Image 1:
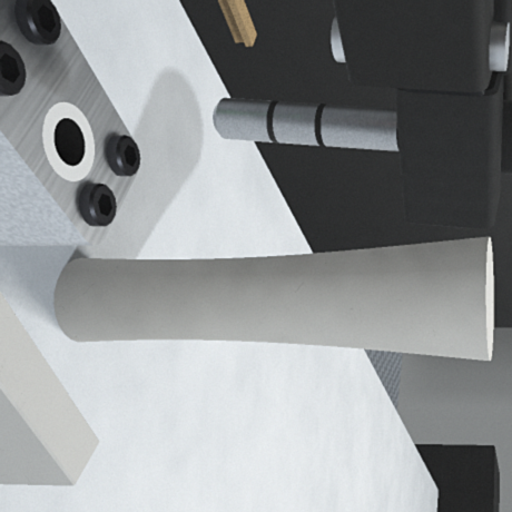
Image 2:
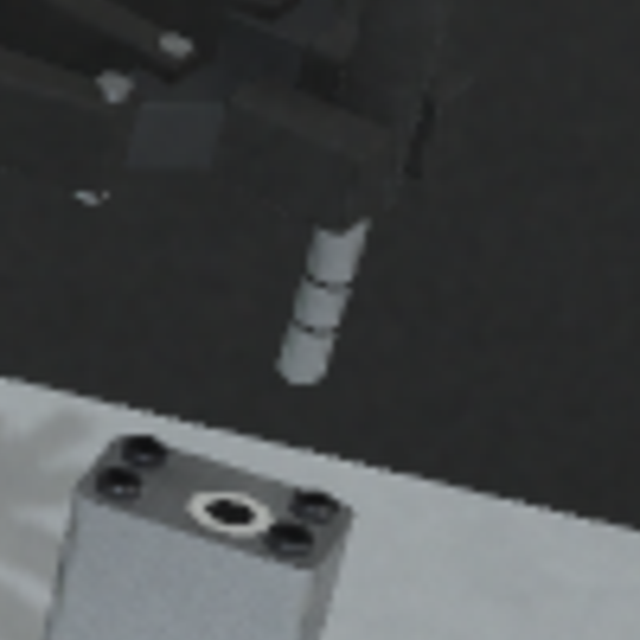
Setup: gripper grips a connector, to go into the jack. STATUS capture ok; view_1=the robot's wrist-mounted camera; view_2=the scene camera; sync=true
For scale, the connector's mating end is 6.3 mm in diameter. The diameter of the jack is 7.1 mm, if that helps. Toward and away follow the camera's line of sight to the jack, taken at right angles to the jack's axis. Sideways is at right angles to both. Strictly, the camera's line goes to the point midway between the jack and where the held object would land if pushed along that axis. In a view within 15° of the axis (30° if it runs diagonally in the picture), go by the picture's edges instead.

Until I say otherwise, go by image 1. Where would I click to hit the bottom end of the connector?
[219, 118]
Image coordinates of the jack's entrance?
[69, 142]
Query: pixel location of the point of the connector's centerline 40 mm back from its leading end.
[472, 135]
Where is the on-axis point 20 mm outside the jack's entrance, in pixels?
[199, 138]
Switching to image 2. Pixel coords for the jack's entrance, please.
[230, 512]
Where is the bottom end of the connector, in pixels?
[299, 375]
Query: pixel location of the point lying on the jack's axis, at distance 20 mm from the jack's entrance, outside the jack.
[260, 390]
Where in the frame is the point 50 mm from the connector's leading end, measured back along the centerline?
[389, 65]
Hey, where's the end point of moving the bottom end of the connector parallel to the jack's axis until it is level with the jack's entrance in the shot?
[269, 494]
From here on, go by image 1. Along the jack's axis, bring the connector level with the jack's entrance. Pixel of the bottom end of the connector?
[101, 121]
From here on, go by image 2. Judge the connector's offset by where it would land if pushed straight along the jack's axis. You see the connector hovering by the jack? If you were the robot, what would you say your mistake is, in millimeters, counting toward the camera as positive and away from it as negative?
-8 mm
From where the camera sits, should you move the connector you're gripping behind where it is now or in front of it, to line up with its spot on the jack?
In front
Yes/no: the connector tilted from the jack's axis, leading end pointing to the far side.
Yes
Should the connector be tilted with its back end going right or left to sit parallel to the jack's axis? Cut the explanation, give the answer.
Left
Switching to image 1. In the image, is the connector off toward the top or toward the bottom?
Top
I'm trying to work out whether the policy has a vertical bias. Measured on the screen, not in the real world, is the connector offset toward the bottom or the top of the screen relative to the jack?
Top
